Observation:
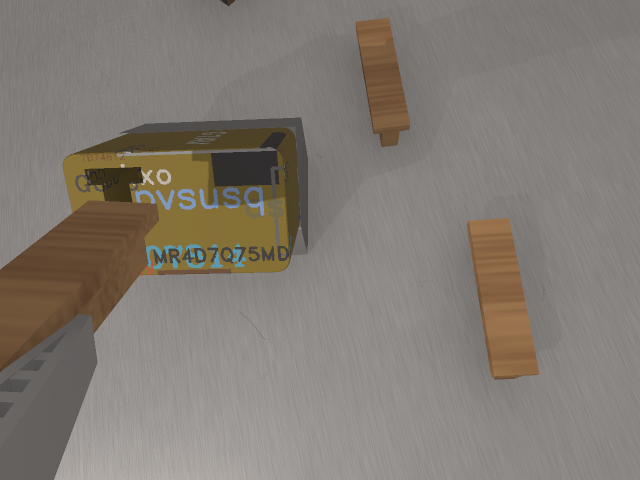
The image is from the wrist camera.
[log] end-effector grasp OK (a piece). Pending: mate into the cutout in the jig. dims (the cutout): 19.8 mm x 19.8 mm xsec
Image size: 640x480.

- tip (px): (128, 233)
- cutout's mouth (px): (117, 196)
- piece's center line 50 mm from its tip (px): (19, 347)
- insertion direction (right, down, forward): [0.04, -0.35, 0.94]
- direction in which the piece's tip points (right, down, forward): [0.08, -0.45, 0.89]
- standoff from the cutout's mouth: 35.0 mm
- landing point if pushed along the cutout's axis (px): (168, 199)
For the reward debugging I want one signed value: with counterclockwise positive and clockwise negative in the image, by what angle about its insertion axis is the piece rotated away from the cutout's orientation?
-4°
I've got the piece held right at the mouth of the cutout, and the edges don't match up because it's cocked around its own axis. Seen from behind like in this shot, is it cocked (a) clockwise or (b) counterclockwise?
a
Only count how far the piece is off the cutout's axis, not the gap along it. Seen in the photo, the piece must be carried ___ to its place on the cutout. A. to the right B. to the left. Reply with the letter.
B
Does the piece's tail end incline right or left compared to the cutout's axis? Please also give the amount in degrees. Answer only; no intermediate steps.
left, 2 degrees
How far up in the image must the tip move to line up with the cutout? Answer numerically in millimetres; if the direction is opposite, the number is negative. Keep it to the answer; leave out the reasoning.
1.1
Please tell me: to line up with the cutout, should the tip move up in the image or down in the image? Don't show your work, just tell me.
up
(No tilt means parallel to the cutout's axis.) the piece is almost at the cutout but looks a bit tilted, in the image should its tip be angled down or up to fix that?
its tip should be angled down.
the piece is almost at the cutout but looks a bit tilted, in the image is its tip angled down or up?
its tip is angled up.
